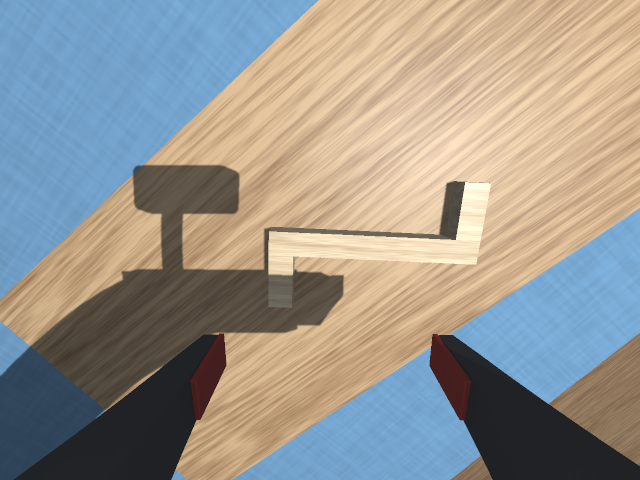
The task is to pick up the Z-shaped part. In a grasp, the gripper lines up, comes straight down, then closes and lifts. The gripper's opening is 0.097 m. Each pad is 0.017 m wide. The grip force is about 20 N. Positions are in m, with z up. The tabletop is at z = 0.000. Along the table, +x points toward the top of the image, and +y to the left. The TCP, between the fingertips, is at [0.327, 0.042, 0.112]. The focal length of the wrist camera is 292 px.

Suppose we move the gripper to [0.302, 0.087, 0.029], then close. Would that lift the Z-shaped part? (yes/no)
no

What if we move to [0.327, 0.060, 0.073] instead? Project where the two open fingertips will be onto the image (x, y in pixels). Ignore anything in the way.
[216, 310] and [377, 310]

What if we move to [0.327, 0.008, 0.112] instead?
[297, 349] and [501, 349]

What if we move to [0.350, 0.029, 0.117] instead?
[247, 311] and [468, 312]

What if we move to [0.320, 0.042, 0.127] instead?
[215, 386] and [442, 387]
